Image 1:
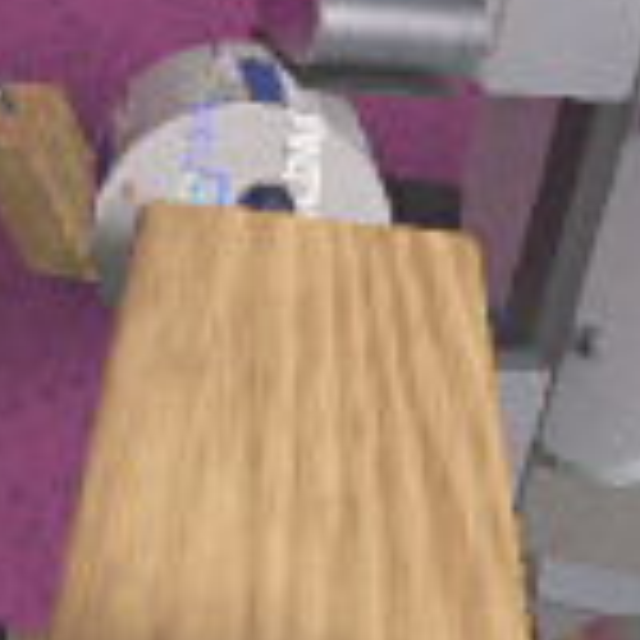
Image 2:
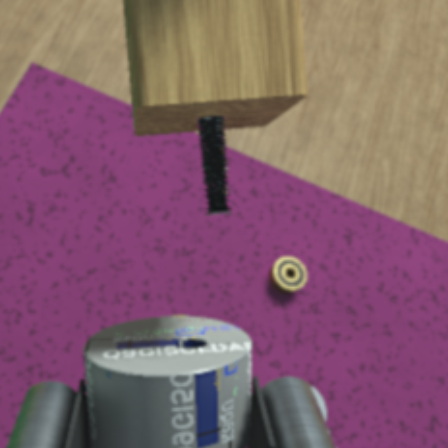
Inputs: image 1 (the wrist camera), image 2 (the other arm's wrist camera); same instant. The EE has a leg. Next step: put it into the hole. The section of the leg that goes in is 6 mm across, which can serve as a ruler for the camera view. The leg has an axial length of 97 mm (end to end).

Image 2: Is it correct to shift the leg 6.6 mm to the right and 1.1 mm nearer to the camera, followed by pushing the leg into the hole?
Not yet. That move goes the wrong way. Swing the leg's back end 4° to the right and 7° nearer to the camera, pivoting on its tip. Move the leg 6.6 mm to the left and 1.1 mm nearer to the camera. Then slide it straight in.
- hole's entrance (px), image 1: (265, 209)
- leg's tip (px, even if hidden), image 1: (294, 264)
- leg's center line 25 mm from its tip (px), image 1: (288, 392)
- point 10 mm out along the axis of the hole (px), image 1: (273, 245)
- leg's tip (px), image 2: (218, 214)
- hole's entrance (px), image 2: (190, 343)
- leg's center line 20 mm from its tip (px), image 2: (210, 118)
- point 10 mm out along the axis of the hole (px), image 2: (189, 299)
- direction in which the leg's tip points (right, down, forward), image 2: [0.09, 0.99, 0.09]
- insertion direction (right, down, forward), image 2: [0.03, 0.98, 0.20]
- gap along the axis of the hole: 28.3 mm
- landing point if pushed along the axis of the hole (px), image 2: (220, 340)
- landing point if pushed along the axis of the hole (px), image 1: (270, 159)

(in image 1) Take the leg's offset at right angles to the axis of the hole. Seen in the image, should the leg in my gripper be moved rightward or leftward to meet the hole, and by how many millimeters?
Leftward, 1.8 mm

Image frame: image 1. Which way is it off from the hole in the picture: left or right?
Right
